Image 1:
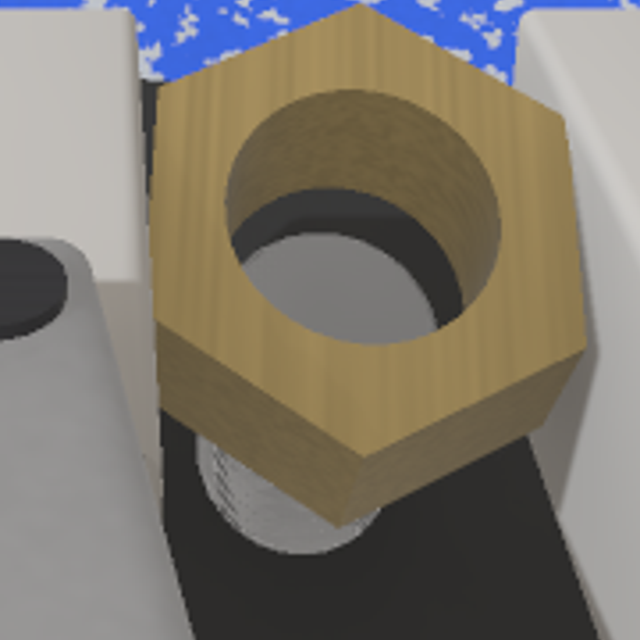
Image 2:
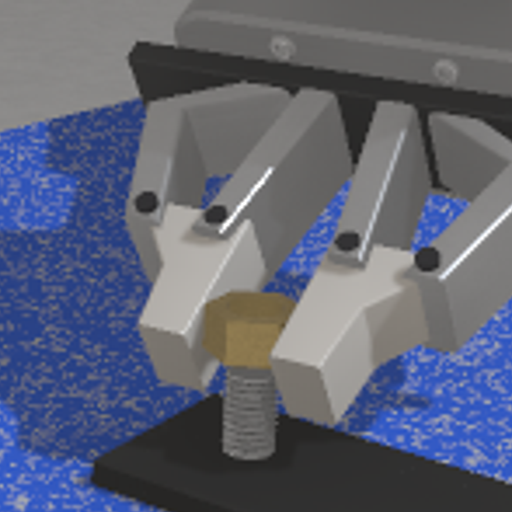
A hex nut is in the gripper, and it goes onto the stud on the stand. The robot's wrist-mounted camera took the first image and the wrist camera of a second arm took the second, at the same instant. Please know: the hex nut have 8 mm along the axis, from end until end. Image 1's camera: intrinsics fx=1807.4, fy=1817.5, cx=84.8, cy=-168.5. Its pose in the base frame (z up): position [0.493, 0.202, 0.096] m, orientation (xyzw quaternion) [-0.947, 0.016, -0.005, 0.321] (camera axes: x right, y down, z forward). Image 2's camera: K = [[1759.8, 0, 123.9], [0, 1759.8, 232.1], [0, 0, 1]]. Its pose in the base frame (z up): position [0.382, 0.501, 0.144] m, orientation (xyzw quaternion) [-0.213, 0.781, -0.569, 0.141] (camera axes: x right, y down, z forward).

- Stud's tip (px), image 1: (328, 334)
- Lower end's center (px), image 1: (338, 302)
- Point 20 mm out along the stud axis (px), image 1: (390, 107)
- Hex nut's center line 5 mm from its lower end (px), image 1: (351, 250)
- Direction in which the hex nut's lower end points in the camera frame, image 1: [0.00, 0.61, 0.79]
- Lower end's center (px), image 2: (253, 351)
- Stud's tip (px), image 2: (252, 370)
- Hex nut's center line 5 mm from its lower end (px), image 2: (254, 325)
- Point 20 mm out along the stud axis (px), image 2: (257, 265)
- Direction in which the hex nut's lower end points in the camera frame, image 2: [-0.03, 0.95, 0.31]
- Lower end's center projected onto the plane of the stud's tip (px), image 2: (252, 370)
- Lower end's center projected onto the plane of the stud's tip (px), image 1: (328, 336)
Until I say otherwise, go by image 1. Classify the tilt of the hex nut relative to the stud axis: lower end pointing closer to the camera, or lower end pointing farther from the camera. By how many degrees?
0°
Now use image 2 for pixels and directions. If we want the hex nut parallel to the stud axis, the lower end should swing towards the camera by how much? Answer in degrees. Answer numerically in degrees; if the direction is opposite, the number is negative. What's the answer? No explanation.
0
